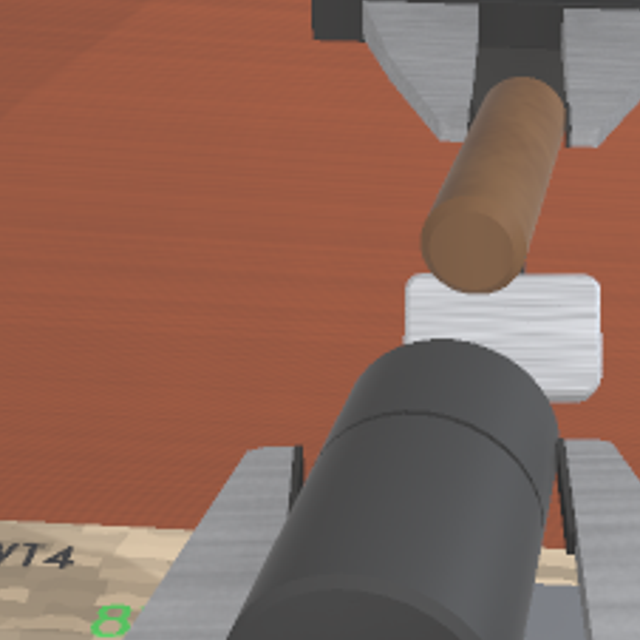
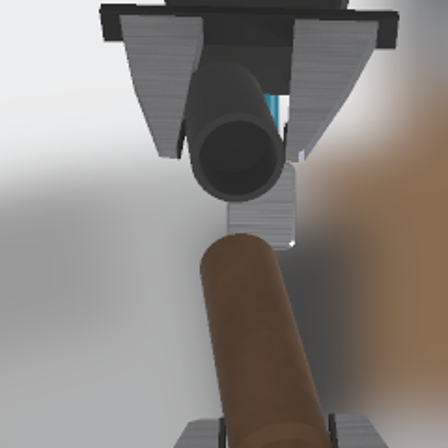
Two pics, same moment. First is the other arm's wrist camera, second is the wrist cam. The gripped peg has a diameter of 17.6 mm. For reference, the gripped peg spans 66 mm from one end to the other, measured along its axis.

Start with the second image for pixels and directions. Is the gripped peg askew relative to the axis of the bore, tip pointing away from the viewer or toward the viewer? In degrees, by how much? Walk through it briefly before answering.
If it were straight, the gripped peg would be seen about 30° from end-on
It's seen about 32° from end-on
Its tail end leans 32 - 30 = 2° away from the viewer, so its tip points toward the viewer
=> Toward, 2 degrees
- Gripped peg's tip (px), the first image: (471, 251)
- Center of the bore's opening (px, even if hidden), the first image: (450, 438)
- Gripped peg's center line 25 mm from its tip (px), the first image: (494, 192)
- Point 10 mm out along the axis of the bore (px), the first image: (463, 399)
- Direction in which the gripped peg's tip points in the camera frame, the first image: [-0.18, 0.49, -0.85]
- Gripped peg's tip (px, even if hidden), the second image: (237, 263)
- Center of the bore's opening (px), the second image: (238, 158)
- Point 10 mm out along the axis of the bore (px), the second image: (242, 173)
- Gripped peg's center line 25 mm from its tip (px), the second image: (252, 327)
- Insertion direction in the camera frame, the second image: [-0.15, -0.57, 0.81]
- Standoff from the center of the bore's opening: 58.9 mm
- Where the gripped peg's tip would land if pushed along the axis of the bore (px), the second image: (214, 161)
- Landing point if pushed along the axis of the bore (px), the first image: (395, 431)
